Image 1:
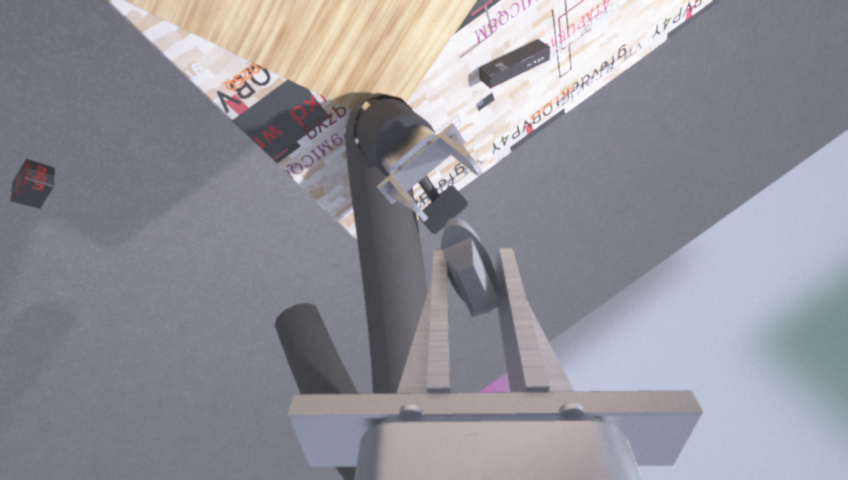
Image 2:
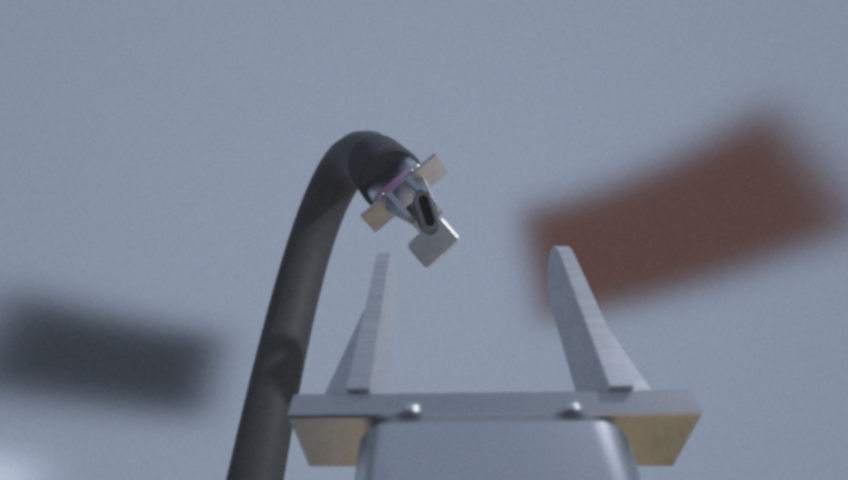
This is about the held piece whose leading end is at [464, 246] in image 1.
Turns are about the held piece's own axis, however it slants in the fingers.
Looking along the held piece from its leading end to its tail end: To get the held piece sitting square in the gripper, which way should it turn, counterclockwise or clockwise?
counterclockwise

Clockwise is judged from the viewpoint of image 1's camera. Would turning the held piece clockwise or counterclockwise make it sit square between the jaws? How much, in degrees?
clockwise, 22°

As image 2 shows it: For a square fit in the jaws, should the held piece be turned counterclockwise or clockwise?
counterclockwise

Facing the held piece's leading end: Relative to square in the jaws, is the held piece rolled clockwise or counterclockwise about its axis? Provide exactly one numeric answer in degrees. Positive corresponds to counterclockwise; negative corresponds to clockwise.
-22
